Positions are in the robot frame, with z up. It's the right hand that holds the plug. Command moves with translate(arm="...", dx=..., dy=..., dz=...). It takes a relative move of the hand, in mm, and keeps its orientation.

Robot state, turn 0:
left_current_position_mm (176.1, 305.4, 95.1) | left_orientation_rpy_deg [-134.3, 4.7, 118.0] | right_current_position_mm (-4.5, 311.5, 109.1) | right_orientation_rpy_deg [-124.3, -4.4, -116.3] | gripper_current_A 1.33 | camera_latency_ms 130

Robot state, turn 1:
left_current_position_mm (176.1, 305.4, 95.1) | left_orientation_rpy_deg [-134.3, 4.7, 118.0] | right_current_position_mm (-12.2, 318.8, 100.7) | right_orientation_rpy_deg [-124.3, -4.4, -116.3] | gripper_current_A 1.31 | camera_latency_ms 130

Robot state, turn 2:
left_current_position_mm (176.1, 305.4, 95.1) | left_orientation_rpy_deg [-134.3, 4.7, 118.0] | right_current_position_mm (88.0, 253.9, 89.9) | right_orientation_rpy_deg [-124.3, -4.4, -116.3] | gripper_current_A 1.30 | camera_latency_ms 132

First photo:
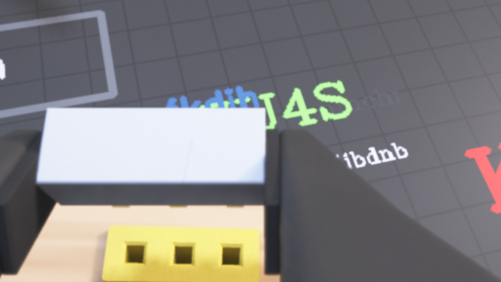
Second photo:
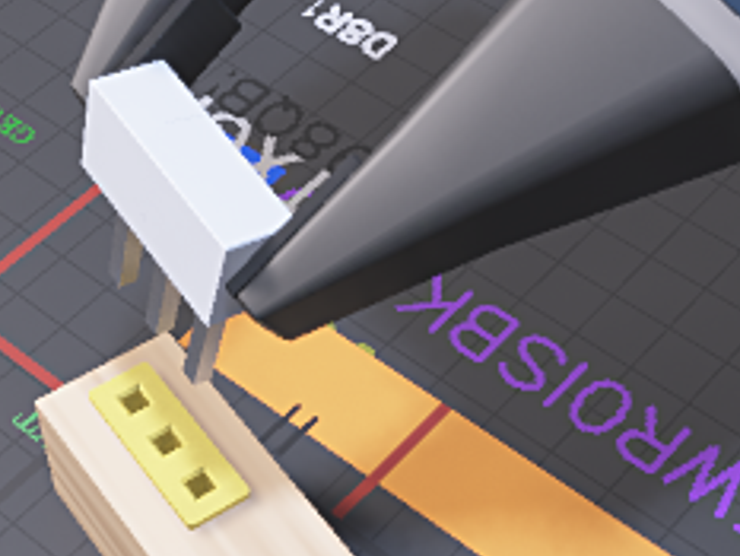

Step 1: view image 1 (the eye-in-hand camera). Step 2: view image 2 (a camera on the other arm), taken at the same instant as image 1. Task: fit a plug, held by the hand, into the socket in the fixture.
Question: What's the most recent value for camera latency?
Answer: 132 ms
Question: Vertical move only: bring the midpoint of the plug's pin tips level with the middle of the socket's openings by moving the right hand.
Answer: translate(arm="right", dx=0.0, dy=0.0, dz=-32.7)
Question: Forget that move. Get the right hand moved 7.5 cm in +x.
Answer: translate(arm="right", dx=75.0, dy=0.0, dz=0.0)
